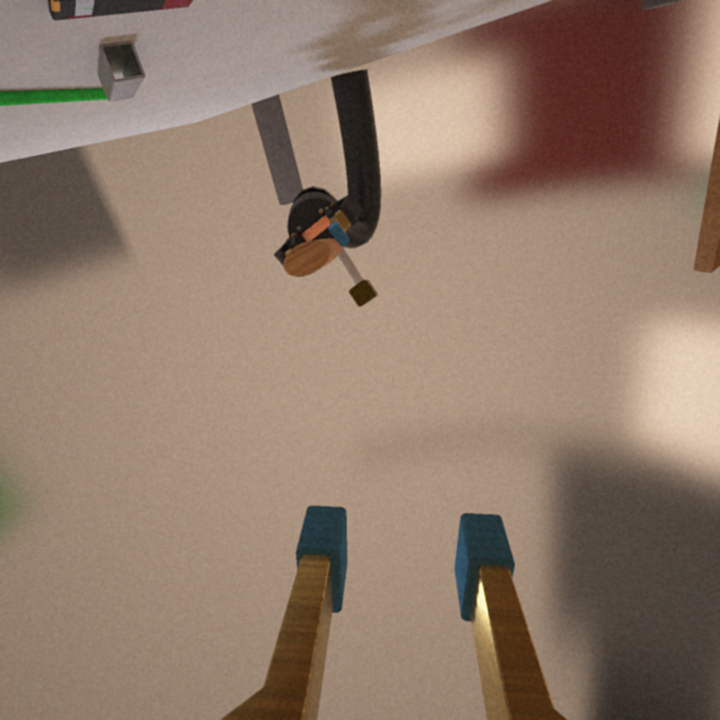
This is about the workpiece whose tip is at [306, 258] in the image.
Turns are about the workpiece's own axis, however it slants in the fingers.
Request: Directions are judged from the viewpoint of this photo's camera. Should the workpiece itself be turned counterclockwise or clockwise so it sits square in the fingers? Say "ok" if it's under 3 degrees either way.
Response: counterclockwise

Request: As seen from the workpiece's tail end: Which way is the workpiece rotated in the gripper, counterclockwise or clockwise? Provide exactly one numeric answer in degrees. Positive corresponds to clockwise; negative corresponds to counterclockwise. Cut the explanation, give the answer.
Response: -9

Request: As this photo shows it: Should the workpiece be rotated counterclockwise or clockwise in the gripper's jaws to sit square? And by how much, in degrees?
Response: 9 degrees counterclockwise

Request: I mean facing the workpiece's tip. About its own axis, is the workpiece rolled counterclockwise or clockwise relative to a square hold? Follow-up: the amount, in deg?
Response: 9 degrees clockwise
